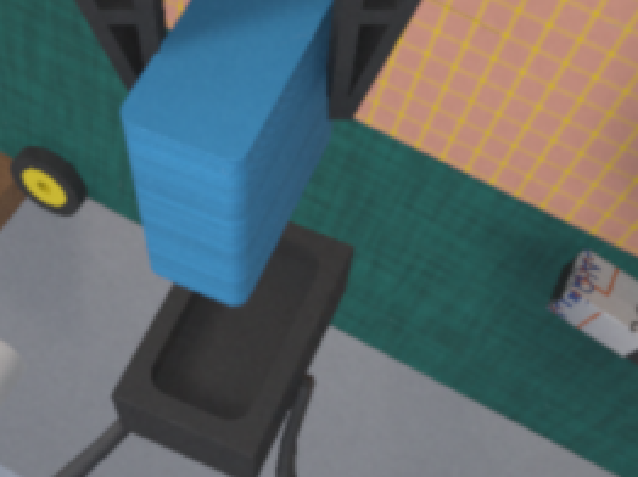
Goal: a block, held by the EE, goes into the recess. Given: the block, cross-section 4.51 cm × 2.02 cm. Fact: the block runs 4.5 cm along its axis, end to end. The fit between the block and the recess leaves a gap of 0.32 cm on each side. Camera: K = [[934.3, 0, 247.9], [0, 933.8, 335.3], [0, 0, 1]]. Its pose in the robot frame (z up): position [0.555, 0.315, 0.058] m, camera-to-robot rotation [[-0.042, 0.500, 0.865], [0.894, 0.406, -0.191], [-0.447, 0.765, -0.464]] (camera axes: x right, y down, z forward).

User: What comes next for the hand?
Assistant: It's lined up and straight, so guide it straight in.
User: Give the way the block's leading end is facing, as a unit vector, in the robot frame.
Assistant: [1.00, 0.00, -0.09]
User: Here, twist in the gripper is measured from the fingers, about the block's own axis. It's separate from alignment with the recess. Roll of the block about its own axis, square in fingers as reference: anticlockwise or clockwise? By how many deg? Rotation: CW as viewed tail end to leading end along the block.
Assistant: 24.6° clockwise
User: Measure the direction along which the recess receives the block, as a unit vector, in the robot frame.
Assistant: [1.00, 0.00, -0.09]
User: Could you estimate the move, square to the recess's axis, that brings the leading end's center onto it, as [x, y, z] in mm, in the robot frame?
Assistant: [0.0, -1.9, 0.2]
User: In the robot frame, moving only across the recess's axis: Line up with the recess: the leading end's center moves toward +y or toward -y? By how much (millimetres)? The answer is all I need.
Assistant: 1.9 mm -y
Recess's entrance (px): x=237, y=317
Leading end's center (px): x=243, y=197
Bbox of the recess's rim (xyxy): [141, 218, 326, 427]
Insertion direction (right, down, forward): [0.00, 0.43, 0.90]
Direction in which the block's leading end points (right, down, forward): [0.00, 0.43, 0.91]
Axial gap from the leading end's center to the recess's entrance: 54.1 mm
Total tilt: 0.1°
